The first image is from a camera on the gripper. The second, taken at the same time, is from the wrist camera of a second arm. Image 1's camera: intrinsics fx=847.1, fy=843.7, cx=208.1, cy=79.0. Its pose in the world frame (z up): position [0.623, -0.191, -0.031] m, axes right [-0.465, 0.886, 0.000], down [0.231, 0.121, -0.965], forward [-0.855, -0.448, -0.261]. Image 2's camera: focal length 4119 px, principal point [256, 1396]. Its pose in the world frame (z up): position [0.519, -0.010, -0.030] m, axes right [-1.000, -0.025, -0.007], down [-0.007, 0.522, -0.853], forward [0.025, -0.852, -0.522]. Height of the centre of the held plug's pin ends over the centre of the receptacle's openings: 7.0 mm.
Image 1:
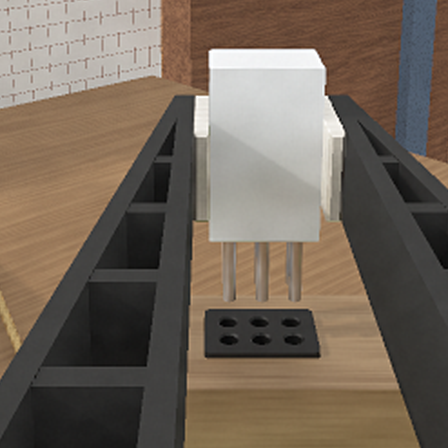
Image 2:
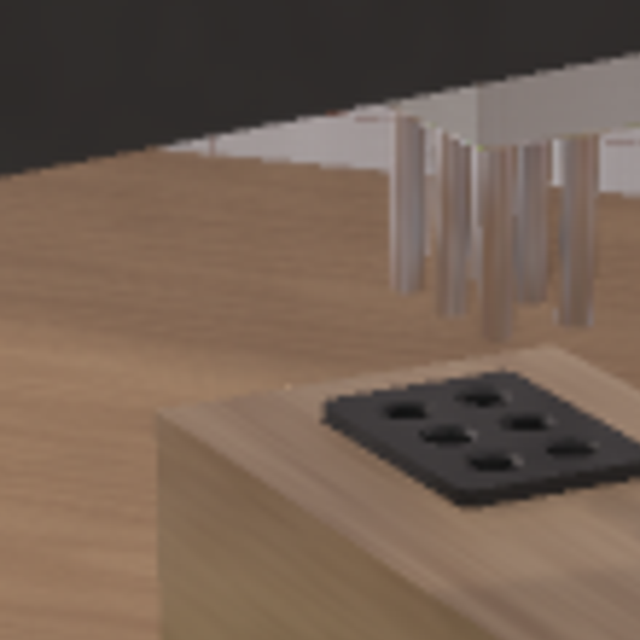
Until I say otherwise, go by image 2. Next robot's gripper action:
It's lined up and straight, so guide it straight in.
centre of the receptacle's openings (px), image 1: [260, 330]
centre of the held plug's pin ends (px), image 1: [261, 290]
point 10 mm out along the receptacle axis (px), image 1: [261, 273]
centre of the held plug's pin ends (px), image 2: [490, 306]
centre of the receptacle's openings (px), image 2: [487, 428]
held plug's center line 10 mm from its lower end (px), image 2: [494, 125]
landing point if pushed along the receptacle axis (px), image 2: [487, 428]
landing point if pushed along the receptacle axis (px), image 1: [260, 330]
